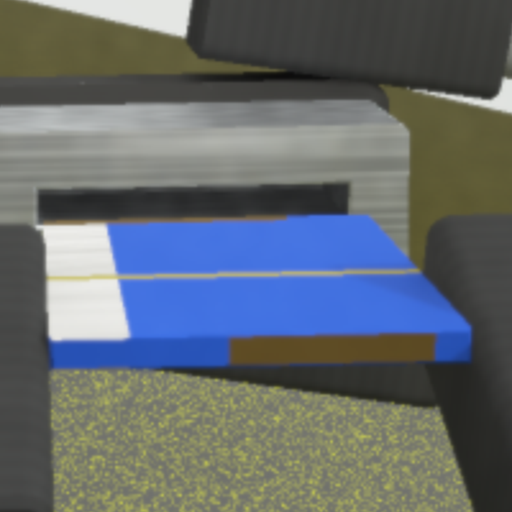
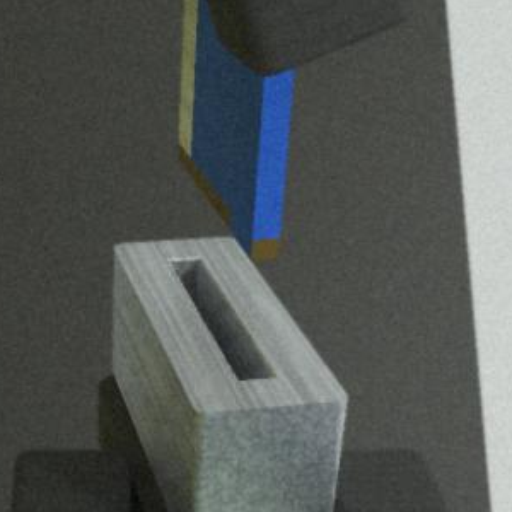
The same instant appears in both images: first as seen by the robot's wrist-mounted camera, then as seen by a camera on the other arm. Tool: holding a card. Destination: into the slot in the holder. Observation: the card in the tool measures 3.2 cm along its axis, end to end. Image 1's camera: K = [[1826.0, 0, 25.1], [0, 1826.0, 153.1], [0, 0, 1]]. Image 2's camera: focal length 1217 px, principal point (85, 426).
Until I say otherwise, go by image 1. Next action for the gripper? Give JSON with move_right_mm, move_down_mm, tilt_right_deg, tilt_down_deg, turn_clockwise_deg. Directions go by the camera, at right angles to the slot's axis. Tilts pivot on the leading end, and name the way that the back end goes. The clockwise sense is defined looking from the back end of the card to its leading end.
{"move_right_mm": 0.0, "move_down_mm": 0.0, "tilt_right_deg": 0, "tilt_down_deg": 0, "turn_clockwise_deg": 0}
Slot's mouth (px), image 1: (193, 204)
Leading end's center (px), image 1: (205, 231)
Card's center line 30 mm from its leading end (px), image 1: (256, 340)
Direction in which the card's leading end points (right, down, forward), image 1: [0.00, -0.17, 0.99]
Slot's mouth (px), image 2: (216, 312)
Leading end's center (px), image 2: (223, 205)
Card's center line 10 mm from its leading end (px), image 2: (230, 86)
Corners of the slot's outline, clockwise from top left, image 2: (169, 259), (198, 257), (274, 376), (238, 379)
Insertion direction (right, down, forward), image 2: [0.00, 0.86, 0.51]
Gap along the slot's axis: 9.9 mm
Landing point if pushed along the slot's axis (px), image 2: (216, 312)
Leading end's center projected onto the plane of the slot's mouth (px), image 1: (193, 204)
